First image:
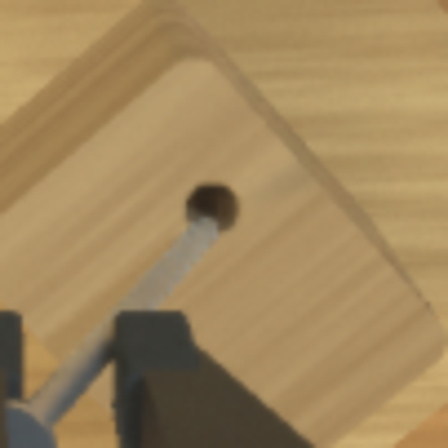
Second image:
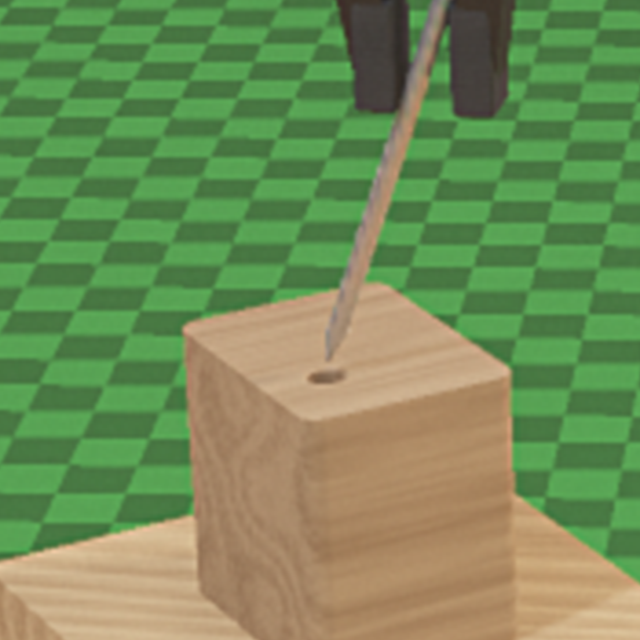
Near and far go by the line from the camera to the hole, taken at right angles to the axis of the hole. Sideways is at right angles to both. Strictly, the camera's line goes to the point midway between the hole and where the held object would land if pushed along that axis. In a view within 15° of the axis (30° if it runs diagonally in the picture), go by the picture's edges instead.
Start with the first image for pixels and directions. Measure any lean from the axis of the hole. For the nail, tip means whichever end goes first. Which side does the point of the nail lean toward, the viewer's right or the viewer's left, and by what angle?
The viewer's right, 18°

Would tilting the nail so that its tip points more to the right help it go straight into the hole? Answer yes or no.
no

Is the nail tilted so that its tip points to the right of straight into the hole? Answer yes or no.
yes

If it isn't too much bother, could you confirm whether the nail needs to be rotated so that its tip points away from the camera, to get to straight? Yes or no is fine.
No

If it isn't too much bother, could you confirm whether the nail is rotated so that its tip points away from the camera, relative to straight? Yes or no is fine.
Yes

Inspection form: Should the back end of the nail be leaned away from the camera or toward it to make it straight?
The back end should be leaned 8° away from the camera.
